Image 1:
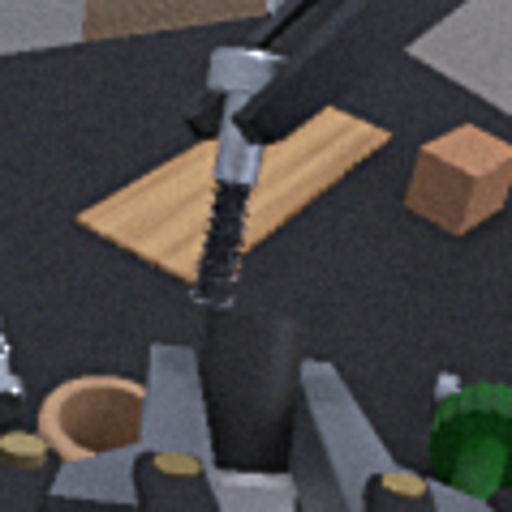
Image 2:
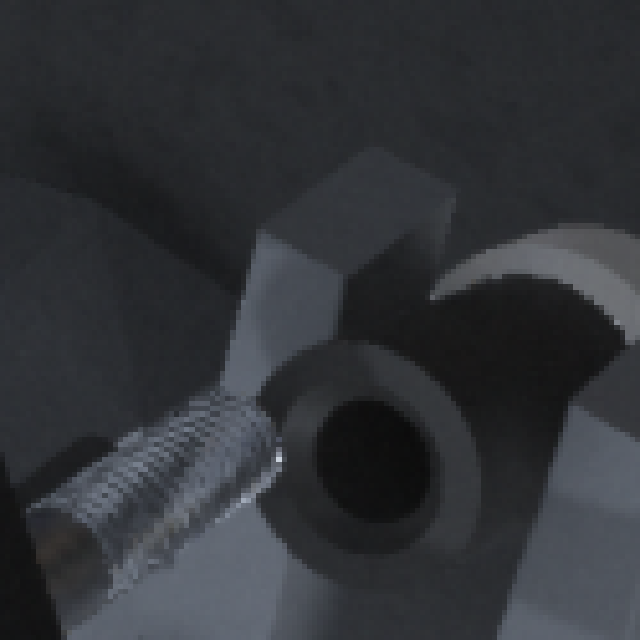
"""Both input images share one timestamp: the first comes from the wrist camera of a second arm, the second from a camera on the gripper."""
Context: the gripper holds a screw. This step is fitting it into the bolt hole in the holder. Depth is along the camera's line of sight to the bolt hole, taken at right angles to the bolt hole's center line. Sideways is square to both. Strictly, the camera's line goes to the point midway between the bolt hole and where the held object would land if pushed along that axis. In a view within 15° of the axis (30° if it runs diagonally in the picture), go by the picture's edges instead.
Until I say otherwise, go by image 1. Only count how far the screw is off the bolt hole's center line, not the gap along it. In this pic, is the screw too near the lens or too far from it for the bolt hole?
Too near

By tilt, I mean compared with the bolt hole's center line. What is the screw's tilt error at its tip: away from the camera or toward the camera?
The tip is off by 8.0° away from the camera.

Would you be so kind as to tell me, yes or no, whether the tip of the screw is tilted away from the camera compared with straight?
Yes

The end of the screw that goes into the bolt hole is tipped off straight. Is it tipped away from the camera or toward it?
away

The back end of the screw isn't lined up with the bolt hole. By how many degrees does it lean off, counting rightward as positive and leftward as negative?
+4.3°

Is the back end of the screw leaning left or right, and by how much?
Right, 4.3°

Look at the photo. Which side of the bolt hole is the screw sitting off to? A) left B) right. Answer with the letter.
A

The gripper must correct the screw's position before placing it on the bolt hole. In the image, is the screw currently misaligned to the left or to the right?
To the left

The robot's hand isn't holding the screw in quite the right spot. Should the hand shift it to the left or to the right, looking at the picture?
It should shift it to the right.
